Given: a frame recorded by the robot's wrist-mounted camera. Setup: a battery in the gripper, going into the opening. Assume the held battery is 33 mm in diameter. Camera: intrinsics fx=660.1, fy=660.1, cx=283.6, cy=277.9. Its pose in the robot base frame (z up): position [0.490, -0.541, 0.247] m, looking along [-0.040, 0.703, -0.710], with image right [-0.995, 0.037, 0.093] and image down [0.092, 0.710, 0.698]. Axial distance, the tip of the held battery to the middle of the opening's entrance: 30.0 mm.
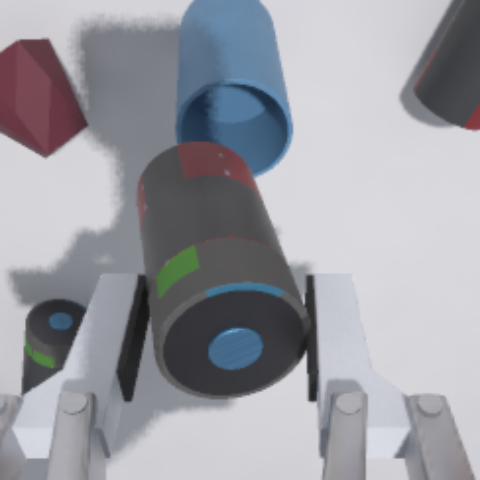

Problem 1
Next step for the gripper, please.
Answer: Swing the battery's back end 8° left and 6° away from the camera, pivoting on its tip. Move the battery 12 mm right and 1 mm toward the camera. Then push it straight in.

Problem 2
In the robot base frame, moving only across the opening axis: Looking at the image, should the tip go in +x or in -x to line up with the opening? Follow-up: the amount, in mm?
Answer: -x, 12 mm

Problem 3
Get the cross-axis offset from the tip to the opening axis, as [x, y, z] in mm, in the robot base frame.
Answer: [-11.7, 0.2, 0.0]

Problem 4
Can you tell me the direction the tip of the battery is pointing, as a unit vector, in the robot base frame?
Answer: [0.14, 0.09, -0.99]

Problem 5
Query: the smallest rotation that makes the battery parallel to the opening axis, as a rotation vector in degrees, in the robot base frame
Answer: [-5, 8, 0]

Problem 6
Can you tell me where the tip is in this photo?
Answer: (196, 194)

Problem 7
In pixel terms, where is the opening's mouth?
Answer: (234, 133)

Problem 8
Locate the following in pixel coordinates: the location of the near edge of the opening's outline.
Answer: (234, 83)

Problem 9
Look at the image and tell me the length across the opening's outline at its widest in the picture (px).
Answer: 108 px

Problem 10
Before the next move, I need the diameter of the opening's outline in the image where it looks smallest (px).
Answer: 93 px

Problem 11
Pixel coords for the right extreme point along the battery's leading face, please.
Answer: (255, 189)

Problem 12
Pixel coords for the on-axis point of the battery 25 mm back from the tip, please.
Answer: (210, 246)

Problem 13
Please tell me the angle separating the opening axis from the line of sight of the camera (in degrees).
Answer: 32°

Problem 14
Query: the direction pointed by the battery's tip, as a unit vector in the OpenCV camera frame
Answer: [-0.23, -0.61, 0.76]

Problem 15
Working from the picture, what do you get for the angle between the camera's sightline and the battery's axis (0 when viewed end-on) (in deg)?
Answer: 32°

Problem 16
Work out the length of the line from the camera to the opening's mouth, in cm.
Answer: 21.1 cm

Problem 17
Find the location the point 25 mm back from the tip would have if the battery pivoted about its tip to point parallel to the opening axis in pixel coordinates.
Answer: (196, 255)

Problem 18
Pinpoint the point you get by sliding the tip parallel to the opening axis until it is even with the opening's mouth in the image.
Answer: (197, 135)
